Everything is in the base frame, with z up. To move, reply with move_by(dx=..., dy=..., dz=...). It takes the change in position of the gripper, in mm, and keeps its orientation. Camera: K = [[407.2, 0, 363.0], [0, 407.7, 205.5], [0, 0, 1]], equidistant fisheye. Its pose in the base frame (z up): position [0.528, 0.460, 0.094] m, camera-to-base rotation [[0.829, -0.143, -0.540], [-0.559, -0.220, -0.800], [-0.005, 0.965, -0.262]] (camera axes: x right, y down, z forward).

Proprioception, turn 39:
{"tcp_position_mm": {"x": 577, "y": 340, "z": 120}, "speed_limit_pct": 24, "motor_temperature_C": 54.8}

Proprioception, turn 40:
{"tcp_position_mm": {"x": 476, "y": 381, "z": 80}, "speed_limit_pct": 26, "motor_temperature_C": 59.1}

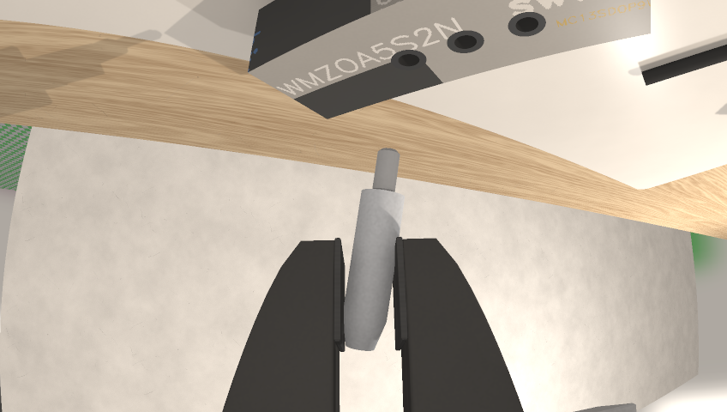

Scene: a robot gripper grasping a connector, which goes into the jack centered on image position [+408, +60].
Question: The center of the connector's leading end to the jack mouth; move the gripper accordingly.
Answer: move_by(dx=4, dy=-6, dz=-29)
